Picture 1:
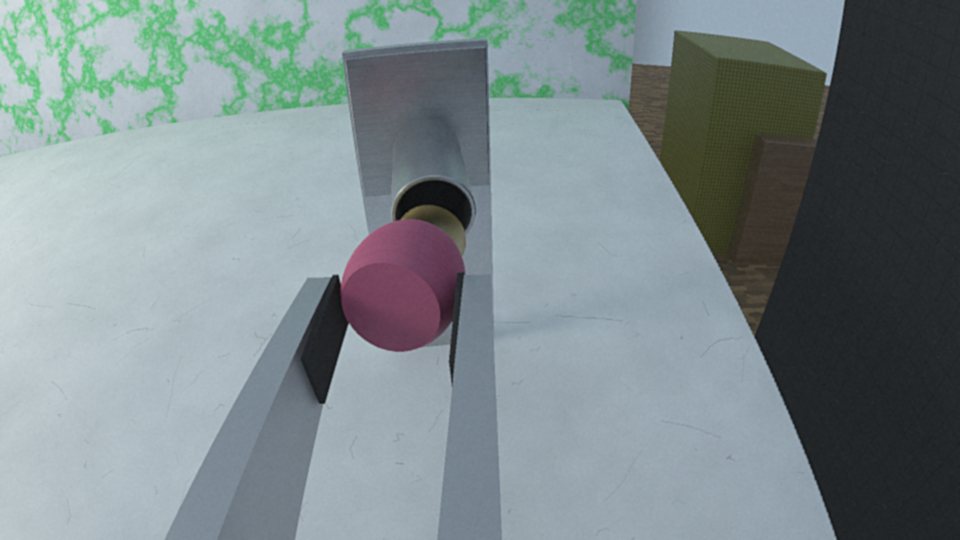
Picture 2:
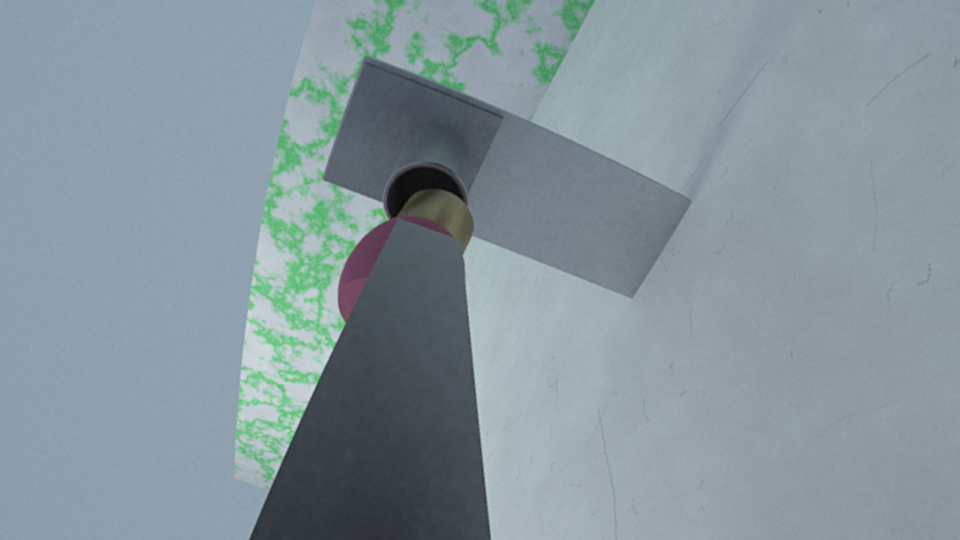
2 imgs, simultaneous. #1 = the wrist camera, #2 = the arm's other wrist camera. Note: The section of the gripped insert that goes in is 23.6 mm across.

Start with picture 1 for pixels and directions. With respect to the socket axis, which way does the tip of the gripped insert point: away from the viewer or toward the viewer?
away
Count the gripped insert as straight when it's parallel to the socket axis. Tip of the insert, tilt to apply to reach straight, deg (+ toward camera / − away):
10°
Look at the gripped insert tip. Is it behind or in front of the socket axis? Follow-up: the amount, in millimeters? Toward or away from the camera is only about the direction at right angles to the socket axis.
behind, 6.0 mm
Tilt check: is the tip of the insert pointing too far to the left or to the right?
right
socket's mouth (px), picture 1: (433, 214)
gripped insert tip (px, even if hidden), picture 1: (431, 237)
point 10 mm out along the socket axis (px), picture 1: (435, 229)
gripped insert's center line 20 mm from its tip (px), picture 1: (416, 263)
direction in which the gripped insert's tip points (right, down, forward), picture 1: [0.14, -0.44, 0.89]
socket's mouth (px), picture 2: (425, 203)
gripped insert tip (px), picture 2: (439, 219)
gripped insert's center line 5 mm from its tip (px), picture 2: (434, 227)
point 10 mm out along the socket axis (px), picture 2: (422, 214)
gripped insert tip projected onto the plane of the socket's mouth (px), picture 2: (440, 213)
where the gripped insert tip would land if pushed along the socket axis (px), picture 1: (430, 230)
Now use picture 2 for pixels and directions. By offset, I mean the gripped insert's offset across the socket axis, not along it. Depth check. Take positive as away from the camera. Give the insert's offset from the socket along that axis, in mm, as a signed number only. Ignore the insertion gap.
+2.6
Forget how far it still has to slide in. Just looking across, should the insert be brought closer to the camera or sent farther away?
closer
